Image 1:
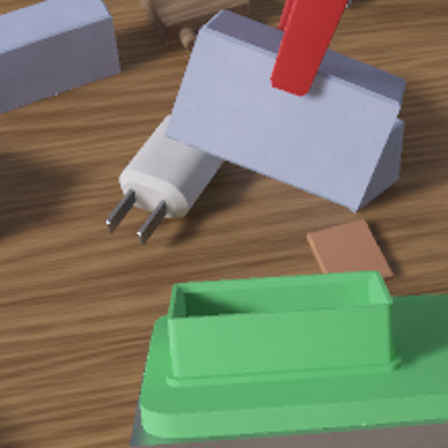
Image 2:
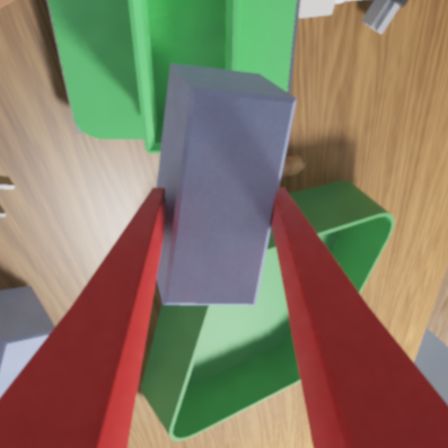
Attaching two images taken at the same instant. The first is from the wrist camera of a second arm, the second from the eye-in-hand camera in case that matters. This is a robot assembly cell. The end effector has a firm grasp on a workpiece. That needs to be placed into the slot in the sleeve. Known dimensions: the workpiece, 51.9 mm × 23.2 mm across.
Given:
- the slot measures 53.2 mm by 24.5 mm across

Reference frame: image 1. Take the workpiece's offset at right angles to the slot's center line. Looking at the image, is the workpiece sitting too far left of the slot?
Yes
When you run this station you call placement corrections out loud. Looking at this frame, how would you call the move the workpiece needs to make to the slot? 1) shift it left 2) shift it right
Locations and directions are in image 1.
2
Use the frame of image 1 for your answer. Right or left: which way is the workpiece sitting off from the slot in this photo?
left
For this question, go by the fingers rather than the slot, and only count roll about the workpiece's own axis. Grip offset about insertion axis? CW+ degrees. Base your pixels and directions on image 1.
+9°
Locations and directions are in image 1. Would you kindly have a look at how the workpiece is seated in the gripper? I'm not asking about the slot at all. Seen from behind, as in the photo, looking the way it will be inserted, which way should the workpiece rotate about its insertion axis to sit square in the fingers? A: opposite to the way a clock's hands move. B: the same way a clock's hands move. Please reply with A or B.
A
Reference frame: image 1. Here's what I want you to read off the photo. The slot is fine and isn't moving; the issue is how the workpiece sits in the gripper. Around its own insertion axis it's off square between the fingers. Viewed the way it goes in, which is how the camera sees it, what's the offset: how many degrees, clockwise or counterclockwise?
9 degrees clockwise
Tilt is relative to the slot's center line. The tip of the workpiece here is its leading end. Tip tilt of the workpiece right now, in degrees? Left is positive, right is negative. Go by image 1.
+22°
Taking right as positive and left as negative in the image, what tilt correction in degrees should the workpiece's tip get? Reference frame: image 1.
22°
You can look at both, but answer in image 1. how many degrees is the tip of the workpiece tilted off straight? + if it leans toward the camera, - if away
-13°
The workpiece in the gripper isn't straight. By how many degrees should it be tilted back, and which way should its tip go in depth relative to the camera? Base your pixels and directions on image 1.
13°, tip toward the camera
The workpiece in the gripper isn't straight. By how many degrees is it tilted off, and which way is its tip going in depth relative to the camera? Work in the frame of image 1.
13°, tip away from the camera
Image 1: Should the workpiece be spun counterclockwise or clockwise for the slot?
Counterclockwise
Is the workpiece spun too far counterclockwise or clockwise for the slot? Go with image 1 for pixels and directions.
Clockwise
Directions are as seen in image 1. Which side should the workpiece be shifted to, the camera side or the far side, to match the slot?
The far side, 5.3 mm.
